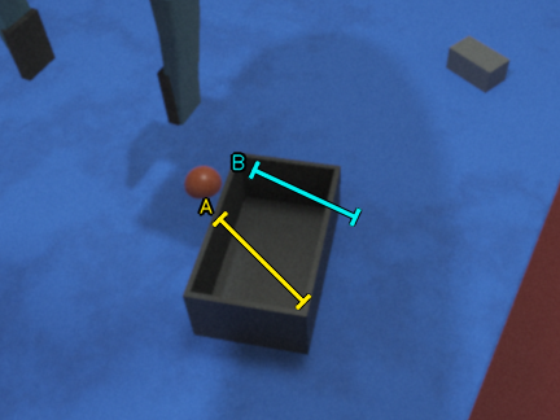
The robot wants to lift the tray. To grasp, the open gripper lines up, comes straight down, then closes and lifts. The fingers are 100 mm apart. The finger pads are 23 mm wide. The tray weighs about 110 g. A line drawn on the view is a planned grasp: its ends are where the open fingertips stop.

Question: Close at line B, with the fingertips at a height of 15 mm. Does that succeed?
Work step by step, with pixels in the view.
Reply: Open fingertips: (254, 170) and (355, 217)
Way in: clear.
The fingers overlap it by 39 mm from their tips.
They meet a corner or a slope.
That's too steep for friction to hold.
Answer: No
